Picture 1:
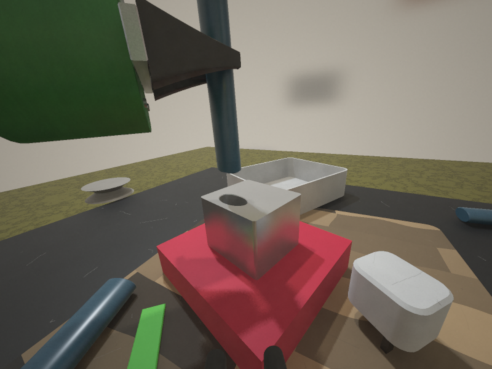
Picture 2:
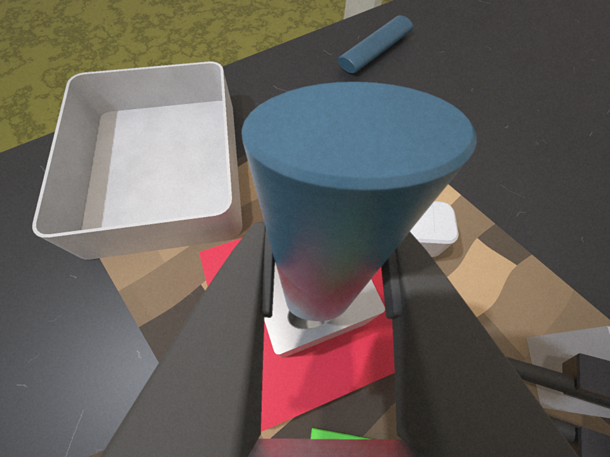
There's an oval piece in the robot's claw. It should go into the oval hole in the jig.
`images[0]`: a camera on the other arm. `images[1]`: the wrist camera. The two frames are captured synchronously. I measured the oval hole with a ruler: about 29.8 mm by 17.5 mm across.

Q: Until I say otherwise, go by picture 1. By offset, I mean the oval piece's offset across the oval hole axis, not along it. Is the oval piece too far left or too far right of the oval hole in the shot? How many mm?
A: Left, 1 mm
